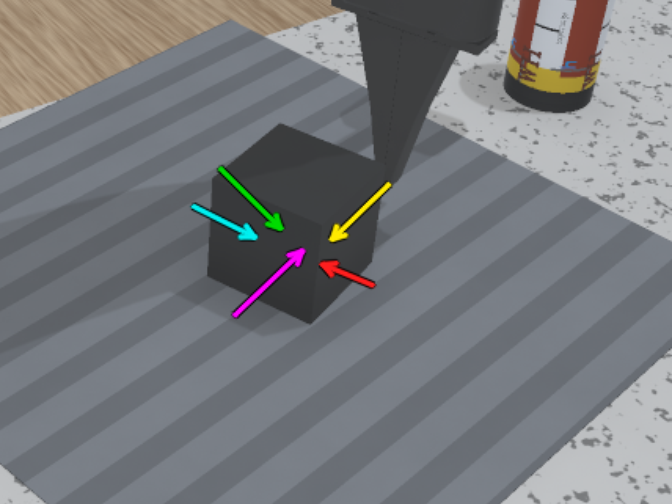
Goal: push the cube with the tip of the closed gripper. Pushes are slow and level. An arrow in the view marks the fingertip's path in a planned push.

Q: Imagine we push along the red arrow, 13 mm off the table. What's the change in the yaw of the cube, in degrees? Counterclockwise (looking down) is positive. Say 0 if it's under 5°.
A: 0
